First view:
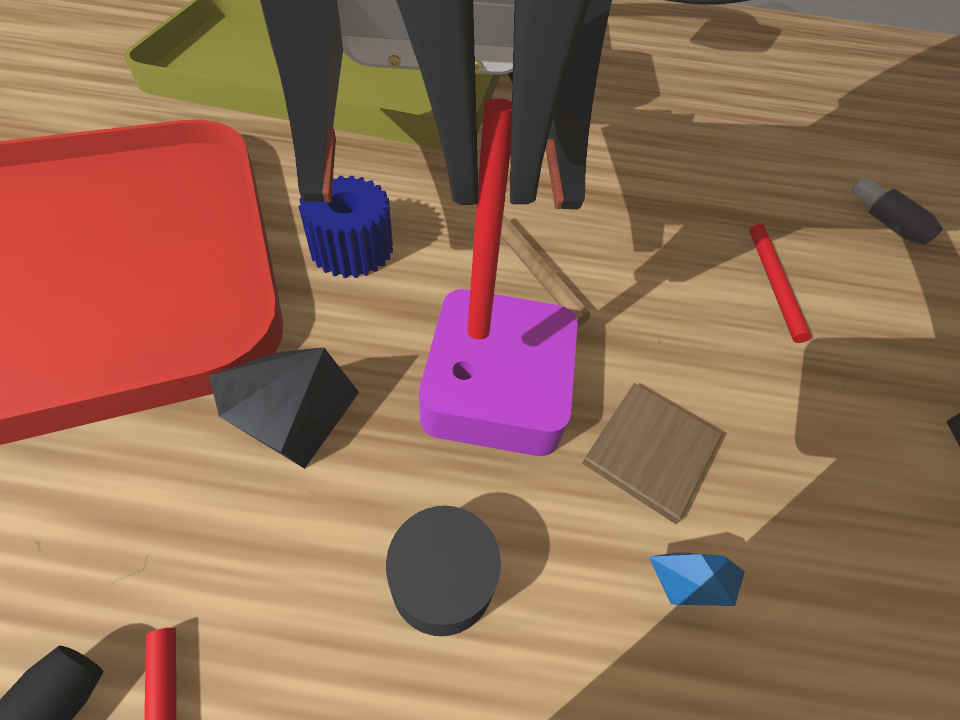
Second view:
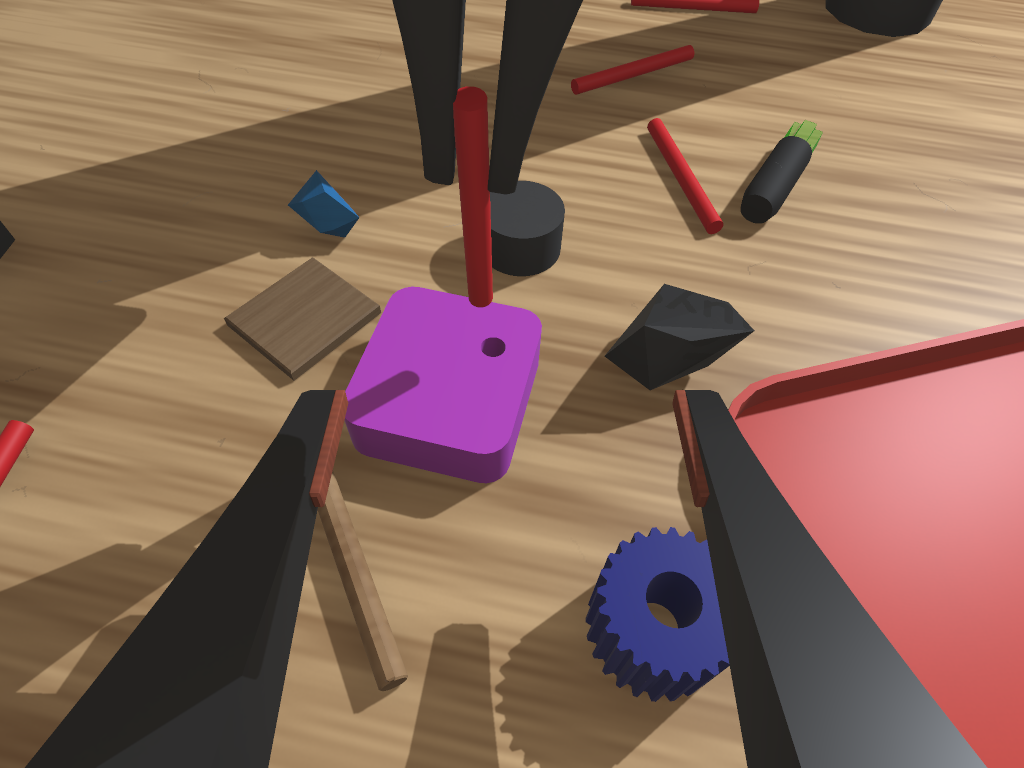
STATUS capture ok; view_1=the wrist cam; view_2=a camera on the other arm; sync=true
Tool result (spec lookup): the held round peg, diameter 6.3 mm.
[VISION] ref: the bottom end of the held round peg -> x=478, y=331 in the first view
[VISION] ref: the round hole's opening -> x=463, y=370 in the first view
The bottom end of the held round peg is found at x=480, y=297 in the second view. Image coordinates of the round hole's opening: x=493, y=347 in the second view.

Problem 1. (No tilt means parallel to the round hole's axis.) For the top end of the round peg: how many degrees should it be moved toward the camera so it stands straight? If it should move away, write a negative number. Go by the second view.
-7.8°
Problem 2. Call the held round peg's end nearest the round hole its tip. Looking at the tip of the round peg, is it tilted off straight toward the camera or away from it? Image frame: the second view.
Away
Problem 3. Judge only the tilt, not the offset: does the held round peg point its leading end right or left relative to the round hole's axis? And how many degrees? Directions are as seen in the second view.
Right, 0.9°
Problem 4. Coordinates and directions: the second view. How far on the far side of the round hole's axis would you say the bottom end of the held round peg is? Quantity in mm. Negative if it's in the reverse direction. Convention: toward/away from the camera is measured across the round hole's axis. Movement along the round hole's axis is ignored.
1
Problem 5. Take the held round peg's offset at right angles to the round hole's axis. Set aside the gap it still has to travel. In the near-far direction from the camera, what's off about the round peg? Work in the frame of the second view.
It's too far from the camera.
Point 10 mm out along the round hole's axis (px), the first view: x=465, y=351
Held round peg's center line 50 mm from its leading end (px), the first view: x=494, y=162
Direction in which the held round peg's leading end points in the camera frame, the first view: [-0.07, 0.68, 0.73]
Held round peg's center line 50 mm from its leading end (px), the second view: x=472, y=150
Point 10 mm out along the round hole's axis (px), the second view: x=493, y=324
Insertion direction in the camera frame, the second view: [-0.03, 0.56, 0.83]
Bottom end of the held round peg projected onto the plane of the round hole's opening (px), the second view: x=481, y=345
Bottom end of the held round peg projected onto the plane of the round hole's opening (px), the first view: x=474, y=371
